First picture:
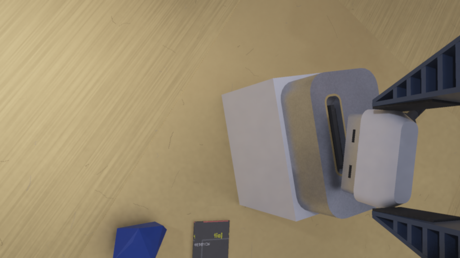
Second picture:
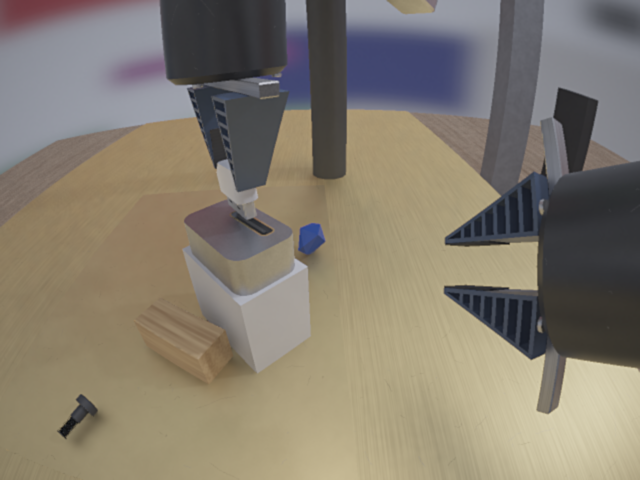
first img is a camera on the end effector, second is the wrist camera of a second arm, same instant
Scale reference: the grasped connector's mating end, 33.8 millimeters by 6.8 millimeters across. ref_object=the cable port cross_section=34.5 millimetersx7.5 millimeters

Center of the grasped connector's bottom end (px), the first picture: [349, 152]
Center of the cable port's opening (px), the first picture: [338, 134]
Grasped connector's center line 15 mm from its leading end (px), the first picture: [378, 157]
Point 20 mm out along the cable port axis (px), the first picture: [374, 133]
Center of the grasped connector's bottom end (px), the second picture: [241, 209]
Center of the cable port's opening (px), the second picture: [250, 221]
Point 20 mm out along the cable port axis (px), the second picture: [246, 189]
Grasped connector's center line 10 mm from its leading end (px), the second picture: [238, 193]
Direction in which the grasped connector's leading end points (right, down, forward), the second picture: [0.12, 0.87, 0.47]
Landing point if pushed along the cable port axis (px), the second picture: [242, 217]
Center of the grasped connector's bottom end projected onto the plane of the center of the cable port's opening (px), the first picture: [341, 152]
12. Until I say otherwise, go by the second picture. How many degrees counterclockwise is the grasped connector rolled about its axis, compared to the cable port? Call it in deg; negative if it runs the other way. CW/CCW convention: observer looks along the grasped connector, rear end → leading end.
-12
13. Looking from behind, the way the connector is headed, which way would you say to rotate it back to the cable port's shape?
Counterclockwise.
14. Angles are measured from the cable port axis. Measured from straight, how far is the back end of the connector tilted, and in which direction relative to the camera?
6°, away from the camera
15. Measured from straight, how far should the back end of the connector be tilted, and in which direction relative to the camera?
6°, toward the camera
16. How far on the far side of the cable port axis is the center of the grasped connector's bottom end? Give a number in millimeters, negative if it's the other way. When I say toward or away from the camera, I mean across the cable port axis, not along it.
7
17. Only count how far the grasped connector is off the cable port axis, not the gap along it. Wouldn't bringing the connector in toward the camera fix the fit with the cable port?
Yes
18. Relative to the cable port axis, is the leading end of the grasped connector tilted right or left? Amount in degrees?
5° right
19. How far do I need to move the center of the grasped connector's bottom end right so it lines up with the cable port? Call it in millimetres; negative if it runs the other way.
4
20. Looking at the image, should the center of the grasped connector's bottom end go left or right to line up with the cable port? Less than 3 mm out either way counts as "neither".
Right
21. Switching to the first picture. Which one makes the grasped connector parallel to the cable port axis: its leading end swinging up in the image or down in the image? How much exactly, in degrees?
7° down
